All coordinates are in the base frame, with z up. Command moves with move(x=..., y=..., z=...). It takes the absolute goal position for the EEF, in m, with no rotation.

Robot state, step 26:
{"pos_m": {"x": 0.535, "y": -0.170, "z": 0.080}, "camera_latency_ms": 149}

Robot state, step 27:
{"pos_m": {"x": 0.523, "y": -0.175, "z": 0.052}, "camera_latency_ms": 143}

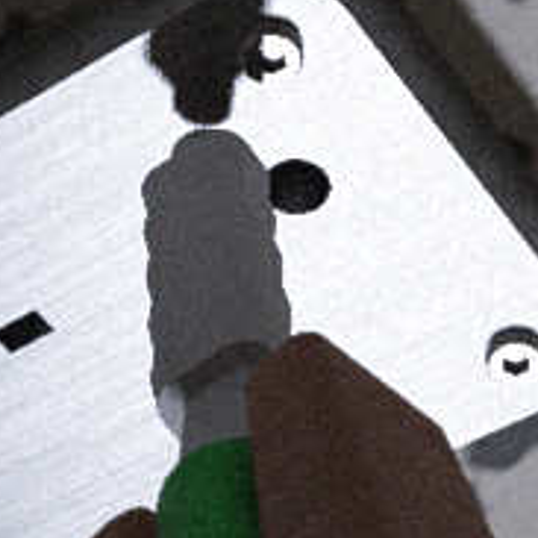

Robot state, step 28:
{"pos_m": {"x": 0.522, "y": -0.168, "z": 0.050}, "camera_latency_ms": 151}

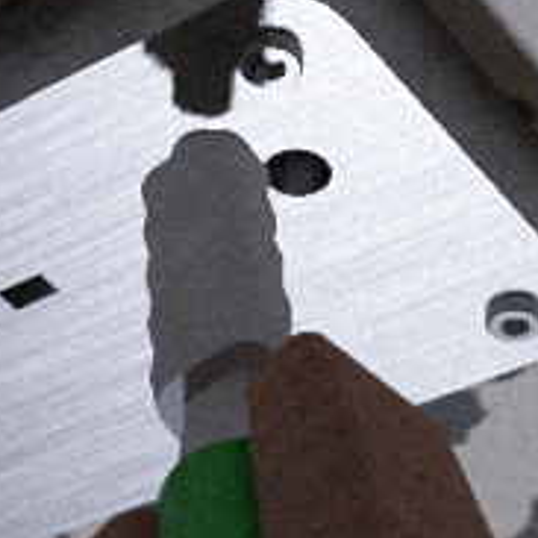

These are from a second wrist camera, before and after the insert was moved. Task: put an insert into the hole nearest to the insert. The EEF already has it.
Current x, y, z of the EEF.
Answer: {"x": 0.522, "y": -0.168, "z": 0.050}
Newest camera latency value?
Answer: 151 ms
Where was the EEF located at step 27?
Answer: {"x": 0.523, "y": -0.175, "z": 0.052}
